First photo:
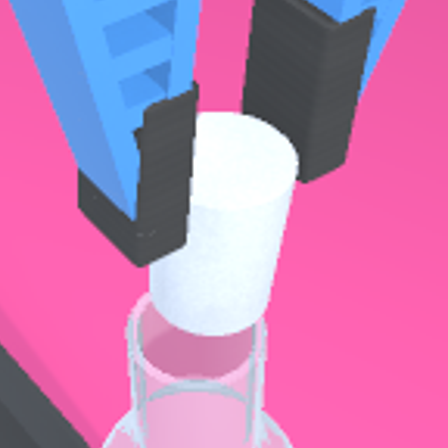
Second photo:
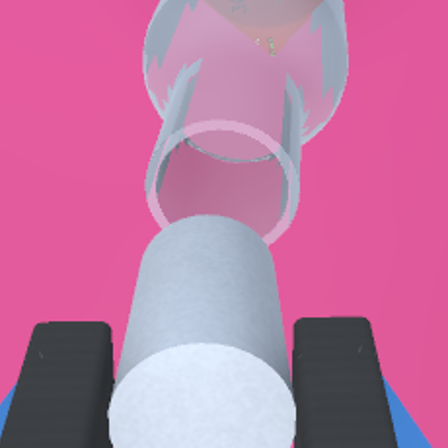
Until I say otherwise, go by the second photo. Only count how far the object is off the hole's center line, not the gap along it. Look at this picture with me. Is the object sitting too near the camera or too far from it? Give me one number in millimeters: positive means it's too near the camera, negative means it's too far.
-4 mm

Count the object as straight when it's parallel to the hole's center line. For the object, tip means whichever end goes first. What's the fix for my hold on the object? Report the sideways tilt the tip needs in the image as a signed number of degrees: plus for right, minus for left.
5°

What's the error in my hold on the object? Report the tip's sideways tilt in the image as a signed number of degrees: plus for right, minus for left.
-5°
